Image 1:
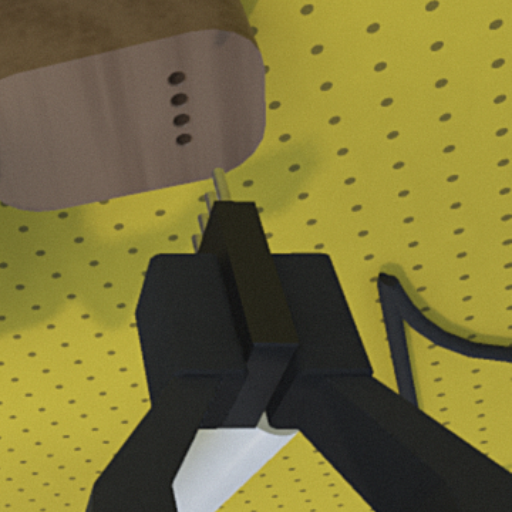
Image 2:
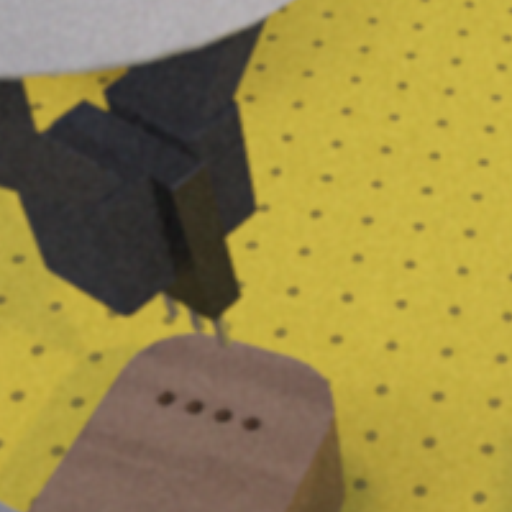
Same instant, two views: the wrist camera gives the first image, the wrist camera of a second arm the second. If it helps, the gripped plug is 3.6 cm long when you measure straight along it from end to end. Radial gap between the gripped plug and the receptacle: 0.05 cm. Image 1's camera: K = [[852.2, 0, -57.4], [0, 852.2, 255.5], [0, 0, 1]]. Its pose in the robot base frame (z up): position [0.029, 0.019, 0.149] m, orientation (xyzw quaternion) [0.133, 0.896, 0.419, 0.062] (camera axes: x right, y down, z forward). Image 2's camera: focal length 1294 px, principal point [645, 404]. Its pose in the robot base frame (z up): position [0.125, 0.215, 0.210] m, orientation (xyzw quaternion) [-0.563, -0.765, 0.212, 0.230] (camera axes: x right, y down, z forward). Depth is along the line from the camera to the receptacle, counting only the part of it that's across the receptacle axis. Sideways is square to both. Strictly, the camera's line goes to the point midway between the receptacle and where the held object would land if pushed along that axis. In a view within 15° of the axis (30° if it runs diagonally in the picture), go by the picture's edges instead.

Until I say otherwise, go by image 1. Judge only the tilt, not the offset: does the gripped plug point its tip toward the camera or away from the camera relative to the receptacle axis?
Away
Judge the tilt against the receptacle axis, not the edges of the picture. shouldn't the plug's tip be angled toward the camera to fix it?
yes
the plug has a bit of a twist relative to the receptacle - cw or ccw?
cw
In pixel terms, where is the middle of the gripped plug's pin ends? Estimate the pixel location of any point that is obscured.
[206, 206]
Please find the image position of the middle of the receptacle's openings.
[180, 110]
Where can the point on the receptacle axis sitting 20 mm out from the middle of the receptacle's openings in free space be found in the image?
[201, 188]
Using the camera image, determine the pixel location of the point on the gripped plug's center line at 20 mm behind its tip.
[231, 299]
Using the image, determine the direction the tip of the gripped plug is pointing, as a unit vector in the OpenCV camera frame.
[0.02, -0.74, 0.67]
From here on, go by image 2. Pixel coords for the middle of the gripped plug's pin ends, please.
[186, 319]
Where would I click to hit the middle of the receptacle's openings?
[209, 410]
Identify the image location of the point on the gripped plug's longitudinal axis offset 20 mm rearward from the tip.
[155, 228]
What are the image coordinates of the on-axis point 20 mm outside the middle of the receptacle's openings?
[188, 335]
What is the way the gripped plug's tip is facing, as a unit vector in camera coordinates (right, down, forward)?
[-0.07, 0.59, 0.81]
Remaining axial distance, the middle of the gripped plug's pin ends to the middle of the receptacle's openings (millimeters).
23.8 mm
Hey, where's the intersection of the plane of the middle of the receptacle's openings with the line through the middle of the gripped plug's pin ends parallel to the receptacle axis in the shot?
[211, 410]
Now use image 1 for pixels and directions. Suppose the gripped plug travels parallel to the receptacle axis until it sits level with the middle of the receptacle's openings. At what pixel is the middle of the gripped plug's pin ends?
[181, 112]
